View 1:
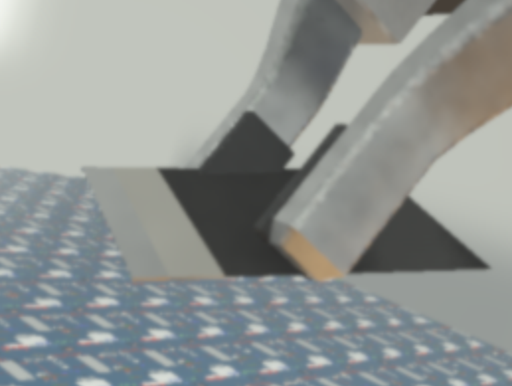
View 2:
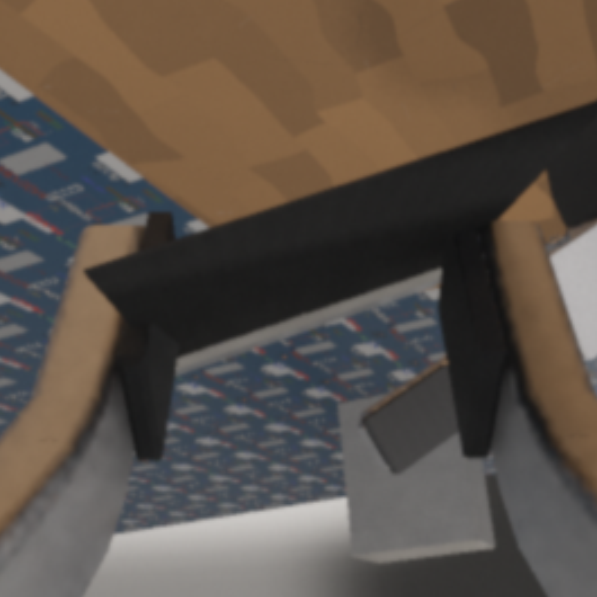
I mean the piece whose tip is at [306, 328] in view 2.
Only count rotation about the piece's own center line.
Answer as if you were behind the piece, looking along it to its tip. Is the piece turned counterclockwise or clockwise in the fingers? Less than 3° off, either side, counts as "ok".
Counterclockwise
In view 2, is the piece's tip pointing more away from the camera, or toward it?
Away
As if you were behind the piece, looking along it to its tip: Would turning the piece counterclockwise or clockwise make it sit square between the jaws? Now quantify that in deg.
Clockwise, 19°
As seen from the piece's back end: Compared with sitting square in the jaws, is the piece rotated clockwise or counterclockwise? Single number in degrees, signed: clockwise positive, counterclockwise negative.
-19
